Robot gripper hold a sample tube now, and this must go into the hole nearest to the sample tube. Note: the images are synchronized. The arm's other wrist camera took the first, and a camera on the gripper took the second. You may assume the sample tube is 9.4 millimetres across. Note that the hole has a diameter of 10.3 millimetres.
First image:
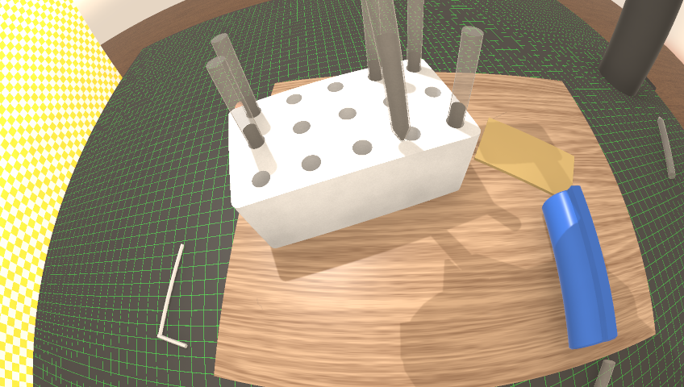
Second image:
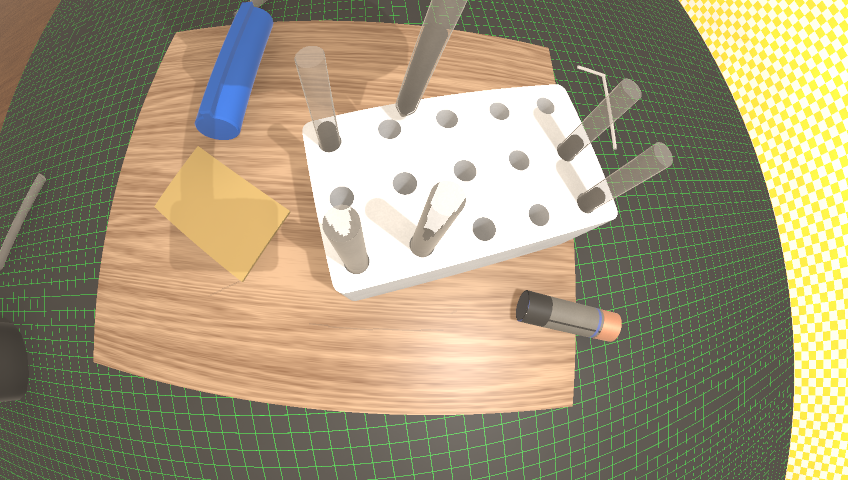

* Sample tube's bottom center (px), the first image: (402, 140)
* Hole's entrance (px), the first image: (411, 133)
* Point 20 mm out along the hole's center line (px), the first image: (413, 105)
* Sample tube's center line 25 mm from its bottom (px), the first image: (397, 101)
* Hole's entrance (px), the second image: (389, 129)
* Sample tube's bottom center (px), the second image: (402, 114)
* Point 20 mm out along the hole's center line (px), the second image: (391, 104)
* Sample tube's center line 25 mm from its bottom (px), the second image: (414, 84)
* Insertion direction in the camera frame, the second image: [-0.12, 0.22, 0.97]
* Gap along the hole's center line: 2.4 mm
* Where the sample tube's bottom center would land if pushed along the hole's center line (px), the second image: (402, 117)
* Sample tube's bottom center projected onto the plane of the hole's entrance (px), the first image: (402, 143)
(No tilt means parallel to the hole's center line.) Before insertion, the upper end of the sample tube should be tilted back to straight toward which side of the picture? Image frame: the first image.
Right
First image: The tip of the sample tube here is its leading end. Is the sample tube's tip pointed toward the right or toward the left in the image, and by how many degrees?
Toward the right, 7°
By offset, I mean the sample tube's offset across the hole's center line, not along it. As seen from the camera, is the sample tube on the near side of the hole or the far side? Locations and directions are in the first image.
near
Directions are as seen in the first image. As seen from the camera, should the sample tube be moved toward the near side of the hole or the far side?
far
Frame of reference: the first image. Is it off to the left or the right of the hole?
left
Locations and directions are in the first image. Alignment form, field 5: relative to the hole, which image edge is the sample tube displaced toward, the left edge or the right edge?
Left edge
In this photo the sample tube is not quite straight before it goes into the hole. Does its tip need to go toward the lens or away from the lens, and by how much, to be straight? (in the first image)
Away from the lens, 2°
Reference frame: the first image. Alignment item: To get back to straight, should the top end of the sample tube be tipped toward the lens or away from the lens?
The top end should be tipped 2° toward the lens.
